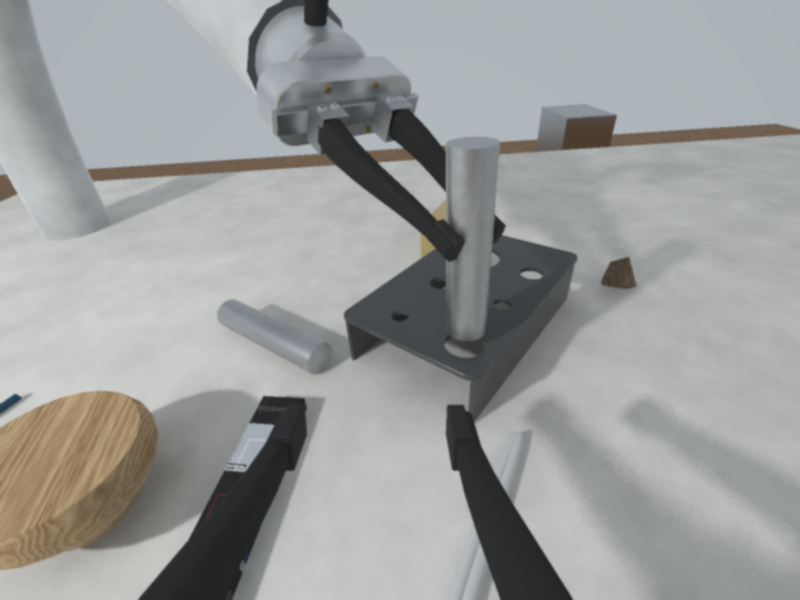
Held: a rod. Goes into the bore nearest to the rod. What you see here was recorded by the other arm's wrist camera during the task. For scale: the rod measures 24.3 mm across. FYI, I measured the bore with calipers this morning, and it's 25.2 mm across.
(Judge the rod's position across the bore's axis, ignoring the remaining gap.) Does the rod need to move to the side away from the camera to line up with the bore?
No
